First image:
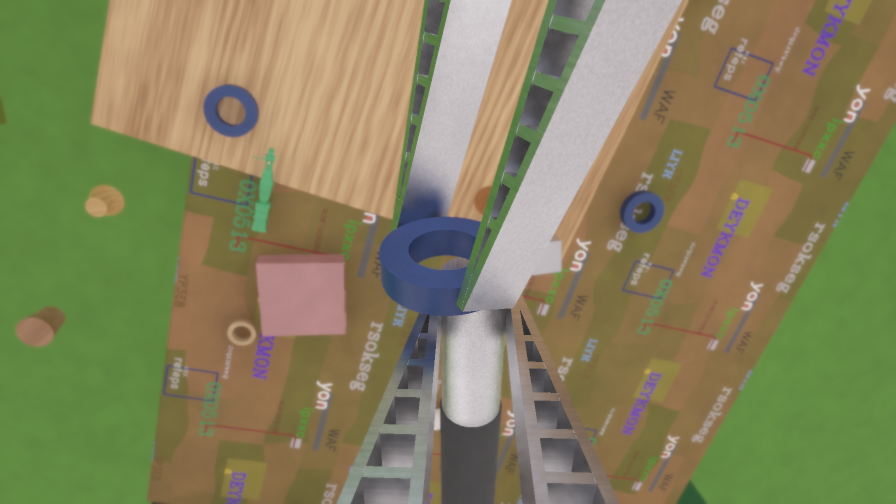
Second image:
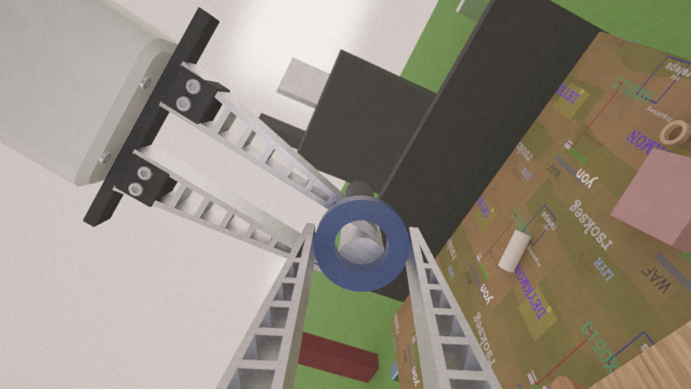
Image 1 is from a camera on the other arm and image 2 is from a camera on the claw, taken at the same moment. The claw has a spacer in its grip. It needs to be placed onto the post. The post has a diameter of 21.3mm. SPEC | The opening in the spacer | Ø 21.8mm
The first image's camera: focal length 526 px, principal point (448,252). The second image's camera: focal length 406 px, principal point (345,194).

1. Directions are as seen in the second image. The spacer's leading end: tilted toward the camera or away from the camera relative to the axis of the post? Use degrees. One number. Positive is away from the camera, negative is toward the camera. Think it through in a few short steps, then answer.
If it were straight, the spacer would be seen about 17° from end-on
It's seen about 17° from end-on
Its back end leans 17 - 17 = 0°
So: 0
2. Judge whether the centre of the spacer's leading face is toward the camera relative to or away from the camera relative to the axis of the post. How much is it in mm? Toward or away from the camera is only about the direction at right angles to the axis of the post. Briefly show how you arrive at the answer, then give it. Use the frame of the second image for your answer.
The second image: leading end at (361,239), post at (361,261)
The first image: leading end at (446,275), post at (475,273)
Let g be the gap along the axis, d the offset away from the second image's camera, and s the offset to the right in the second image
s ≈ 0.1 mm
In the second image it looks -8.9 mm out along the axis: 0.34 g + 0.94 d = -8.9
In the first image it looks -0.9 mm out along the axis: 0.82 g + 0.34 d + 0.46 s = -0.9
Solving: g = 3.3 mm, d = -10.6 mm
So: Toward, 10.6 mm
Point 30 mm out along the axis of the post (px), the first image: (478,185)
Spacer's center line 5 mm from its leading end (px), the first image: (446,261)
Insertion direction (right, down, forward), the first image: [0.00, 0.84, 0.54]
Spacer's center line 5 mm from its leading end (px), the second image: (361,243)
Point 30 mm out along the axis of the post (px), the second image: (362,289)
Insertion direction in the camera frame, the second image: [0.03, -0.18, 0.98]
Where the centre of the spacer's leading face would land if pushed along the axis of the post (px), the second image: (361,237)
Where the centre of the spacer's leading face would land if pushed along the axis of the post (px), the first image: (446,284)
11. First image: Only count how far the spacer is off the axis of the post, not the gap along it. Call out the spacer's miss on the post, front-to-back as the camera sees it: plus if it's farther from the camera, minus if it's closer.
-6.0 mm
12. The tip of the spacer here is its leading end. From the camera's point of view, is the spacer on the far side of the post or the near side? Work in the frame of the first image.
The near side
